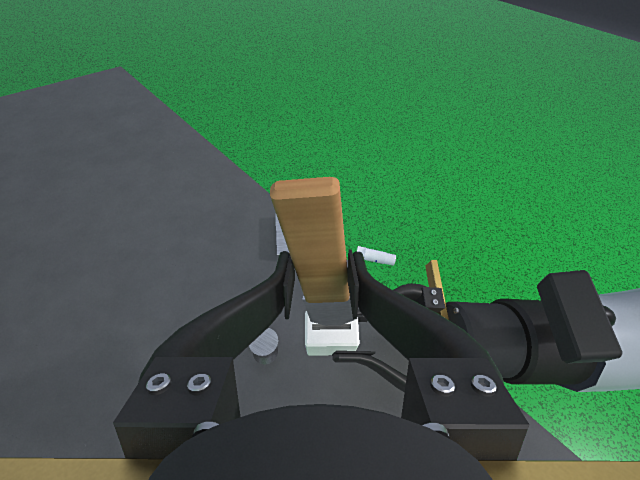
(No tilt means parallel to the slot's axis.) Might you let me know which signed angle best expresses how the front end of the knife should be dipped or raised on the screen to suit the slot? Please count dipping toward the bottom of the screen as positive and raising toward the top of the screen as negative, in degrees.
-8°

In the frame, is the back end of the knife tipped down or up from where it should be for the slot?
up

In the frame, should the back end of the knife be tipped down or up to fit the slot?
down

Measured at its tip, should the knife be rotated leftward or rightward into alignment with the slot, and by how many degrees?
Leftward, 6°

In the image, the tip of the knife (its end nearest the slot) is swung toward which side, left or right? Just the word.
right

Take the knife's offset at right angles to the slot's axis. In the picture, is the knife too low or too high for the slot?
It's too low in the picture.

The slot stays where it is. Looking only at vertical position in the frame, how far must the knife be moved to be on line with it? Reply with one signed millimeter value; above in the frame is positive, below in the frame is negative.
+6.9 mm
